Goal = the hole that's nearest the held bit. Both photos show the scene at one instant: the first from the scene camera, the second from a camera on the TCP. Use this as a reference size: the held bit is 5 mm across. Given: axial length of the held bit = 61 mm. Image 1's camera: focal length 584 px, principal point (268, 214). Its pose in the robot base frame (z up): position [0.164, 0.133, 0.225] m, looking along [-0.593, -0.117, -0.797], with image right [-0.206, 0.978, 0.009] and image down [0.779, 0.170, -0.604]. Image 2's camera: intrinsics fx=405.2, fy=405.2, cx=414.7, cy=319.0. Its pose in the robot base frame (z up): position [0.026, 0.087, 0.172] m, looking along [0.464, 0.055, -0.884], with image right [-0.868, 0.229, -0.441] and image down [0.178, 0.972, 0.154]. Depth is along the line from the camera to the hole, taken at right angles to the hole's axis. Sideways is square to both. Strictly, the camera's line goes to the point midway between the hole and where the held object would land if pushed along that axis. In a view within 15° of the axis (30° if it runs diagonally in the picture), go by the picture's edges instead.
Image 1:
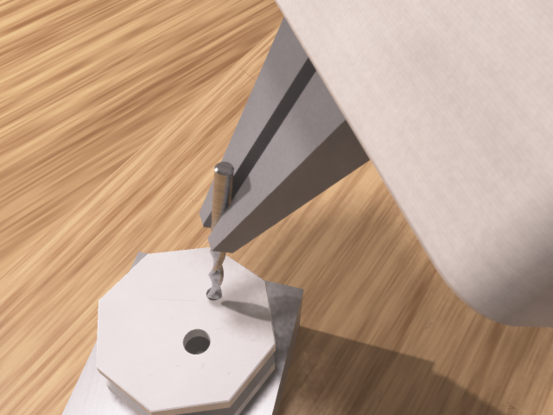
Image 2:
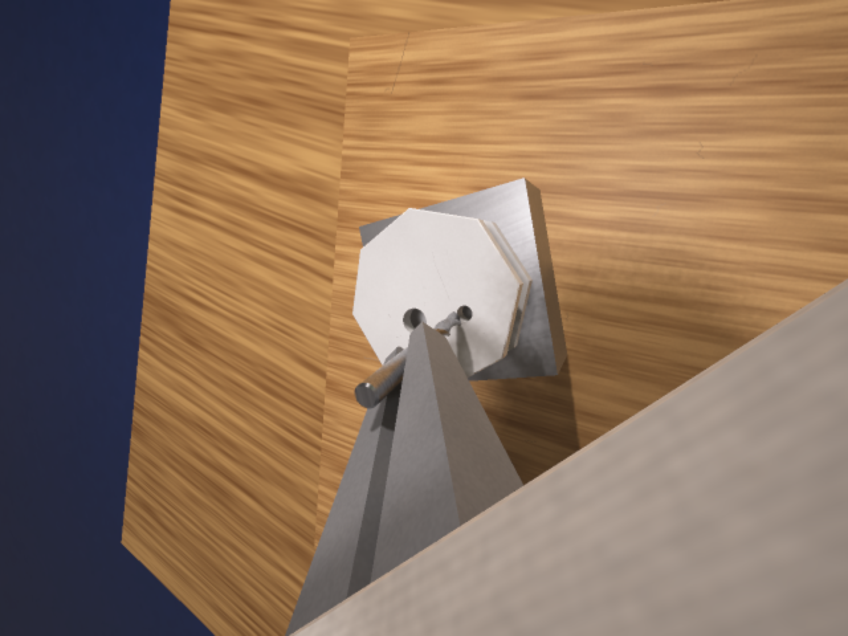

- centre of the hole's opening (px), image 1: (213, 293)
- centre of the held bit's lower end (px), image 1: (214, 296)
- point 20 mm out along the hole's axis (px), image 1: (209, 261)
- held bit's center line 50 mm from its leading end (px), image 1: (222, 196)
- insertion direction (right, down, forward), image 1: [-0.01, 0.60, 0.80]
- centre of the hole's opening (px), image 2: (464, 313)
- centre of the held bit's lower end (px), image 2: (456, 318)
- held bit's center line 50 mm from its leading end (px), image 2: (391, 374)
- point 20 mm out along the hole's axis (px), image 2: (440, 324)
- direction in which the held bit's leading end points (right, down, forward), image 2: [0.36, -0.23, 0.91]
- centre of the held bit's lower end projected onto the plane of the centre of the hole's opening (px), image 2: (459, 317)
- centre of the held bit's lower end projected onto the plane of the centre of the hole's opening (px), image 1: (214, 299)
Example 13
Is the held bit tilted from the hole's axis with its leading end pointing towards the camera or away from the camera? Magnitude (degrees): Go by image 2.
away, 3 degrees
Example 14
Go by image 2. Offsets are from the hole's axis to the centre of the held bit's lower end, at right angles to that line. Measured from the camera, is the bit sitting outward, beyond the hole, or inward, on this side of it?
Outward
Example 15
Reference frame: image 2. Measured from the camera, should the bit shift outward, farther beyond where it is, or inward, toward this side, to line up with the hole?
Inward
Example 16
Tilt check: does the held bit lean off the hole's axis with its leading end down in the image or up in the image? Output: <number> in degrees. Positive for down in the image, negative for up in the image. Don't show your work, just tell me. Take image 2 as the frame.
-6
